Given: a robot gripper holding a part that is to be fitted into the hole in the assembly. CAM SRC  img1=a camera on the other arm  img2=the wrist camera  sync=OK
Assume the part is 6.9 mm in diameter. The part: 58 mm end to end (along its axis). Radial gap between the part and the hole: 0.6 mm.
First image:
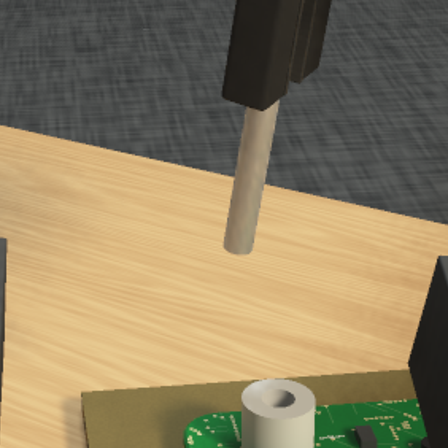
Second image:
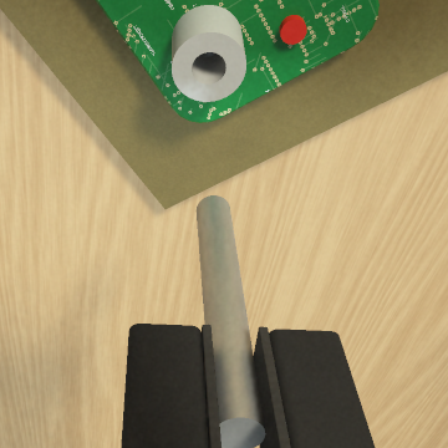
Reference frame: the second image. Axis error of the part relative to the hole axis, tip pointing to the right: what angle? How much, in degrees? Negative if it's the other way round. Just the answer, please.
-2
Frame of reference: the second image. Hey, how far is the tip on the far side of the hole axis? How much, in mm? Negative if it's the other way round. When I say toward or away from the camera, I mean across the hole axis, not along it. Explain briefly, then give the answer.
The second image: tip at (213, 210), hole at (208, 68)
The first image: tip at (237, 247), hole at (278, 398)
Let g be the gap along the axis, d the offset away from the second image's camera, and s the offset to the right in the second image
s ≈ -1.2 mm
In the second image it looks 27.5 mm out along the axis: 0.47 g + 0.88 d + 0.01 s = 27.5
In the first image it looks 34.3 mm out along the axis: 0.84 g + 0.13 d - 0.53 s = 34.3
Solving: g = 38.4 mm, d = 10.7 mm
Final answer: 10.7
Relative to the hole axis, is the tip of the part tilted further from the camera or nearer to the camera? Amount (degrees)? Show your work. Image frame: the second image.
Tip at (213, 210)
50 mm back along its center line: (234, 390)
If it were straight, that would be at (227, 423)
The difference has a component of 28.9 px nearer to the camera
At about 3.73 px/mm, that's 28.9 / 3.73 = 7.7 mm
Its tail end leans asin(7.7 / 50) = 9° that way, so its tip points further from the camera
Final answer: 9° further
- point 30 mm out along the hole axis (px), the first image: (280, 289)
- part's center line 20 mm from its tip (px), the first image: (250, 172)
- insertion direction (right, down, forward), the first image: [0.06, 0.92, 0.40]
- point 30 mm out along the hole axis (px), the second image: (214, 141)
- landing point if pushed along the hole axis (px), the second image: (206, 108)
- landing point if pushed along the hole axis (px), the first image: (237, 387)
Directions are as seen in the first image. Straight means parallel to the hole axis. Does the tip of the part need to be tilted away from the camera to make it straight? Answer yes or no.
no
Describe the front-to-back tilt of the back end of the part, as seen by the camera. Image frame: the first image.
Leaning toward the camera
